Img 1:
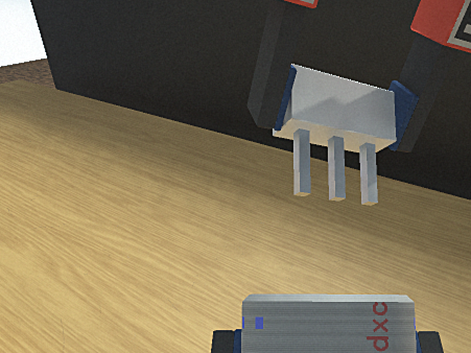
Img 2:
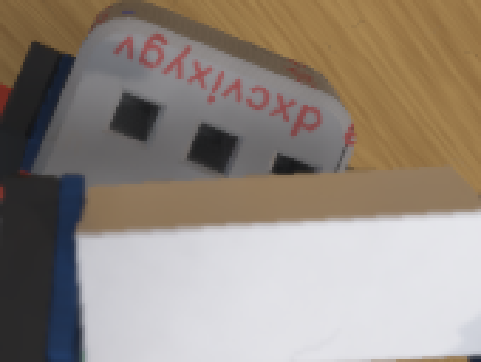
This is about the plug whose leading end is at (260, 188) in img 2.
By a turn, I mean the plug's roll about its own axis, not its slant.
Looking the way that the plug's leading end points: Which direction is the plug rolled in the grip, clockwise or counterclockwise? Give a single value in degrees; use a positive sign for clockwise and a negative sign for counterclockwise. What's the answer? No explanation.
-5
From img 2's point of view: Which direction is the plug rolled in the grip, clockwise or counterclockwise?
counterclockwise
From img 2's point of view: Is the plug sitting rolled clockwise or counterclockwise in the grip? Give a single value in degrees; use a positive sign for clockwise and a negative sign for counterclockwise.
-5
